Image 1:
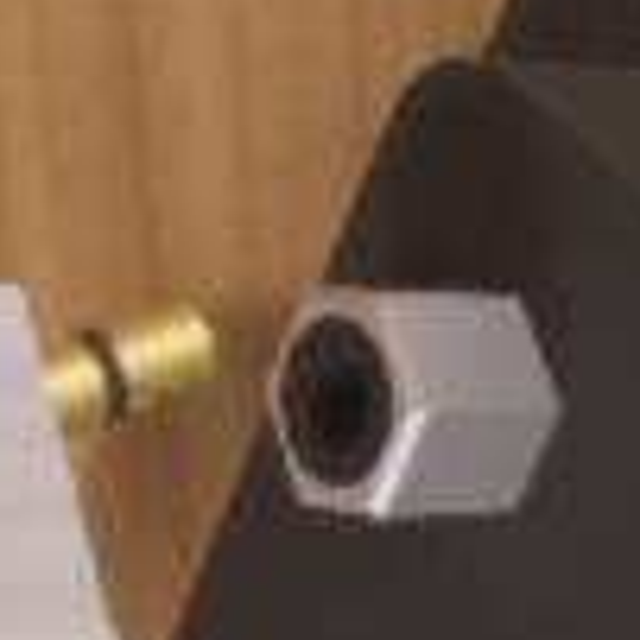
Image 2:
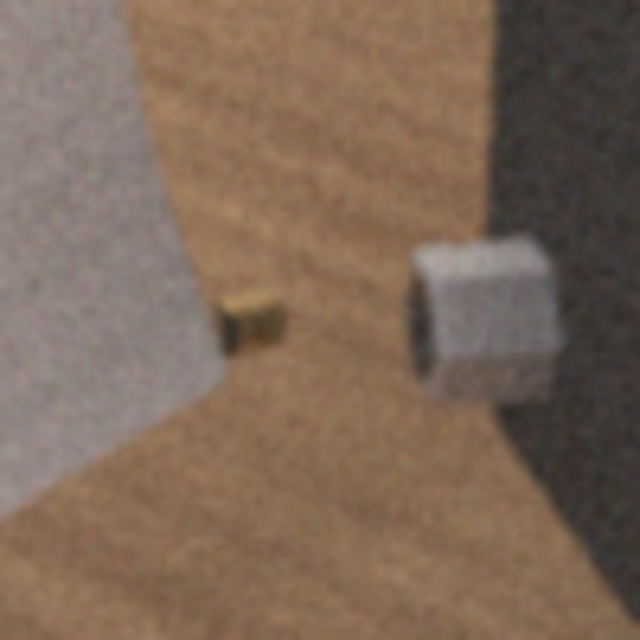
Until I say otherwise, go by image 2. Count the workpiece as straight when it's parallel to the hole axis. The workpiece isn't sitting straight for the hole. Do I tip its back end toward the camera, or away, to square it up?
Away
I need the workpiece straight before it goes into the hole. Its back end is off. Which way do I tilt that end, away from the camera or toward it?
Away from the camera.
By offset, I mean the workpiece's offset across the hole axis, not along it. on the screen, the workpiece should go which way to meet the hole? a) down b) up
a
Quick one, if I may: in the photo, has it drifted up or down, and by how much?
Up, 1 mm
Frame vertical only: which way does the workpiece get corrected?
Toward the bottom
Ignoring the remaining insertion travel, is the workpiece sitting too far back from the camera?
Yes.
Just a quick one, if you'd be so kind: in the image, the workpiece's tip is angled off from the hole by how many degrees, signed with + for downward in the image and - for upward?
-7.5°
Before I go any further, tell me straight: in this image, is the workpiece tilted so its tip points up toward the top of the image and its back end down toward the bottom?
Yes
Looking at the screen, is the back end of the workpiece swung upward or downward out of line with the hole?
downward
